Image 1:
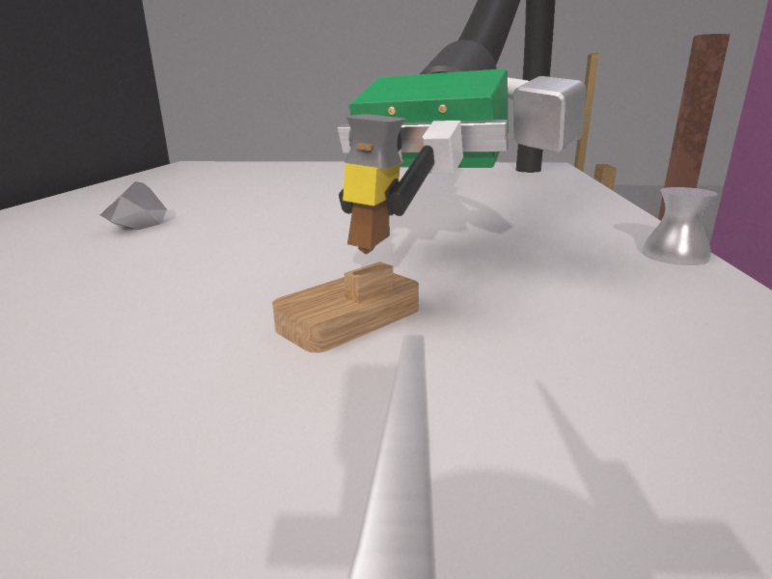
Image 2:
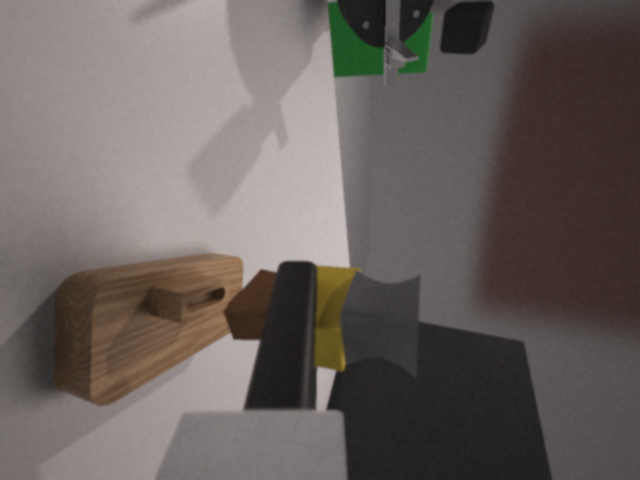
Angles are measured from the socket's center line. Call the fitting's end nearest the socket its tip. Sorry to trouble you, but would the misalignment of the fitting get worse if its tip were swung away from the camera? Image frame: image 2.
Yes
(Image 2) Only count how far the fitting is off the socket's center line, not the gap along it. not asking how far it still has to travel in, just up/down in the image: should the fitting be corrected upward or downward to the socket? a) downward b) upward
a
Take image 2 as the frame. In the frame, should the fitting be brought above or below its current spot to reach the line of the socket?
Below
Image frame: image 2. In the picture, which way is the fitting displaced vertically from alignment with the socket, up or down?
Up
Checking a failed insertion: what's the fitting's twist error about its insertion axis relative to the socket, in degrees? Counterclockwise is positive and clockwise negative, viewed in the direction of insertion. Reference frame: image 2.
24°
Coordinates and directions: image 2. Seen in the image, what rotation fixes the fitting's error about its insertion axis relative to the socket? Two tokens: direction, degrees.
clockwise 24
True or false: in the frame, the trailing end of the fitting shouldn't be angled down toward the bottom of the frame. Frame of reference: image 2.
False
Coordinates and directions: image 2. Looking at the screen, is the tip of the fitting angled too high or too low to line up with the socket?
Too low
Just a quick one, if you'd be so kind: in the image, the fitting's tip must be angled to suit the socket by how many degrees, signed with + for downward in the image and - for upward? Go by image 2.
-4°
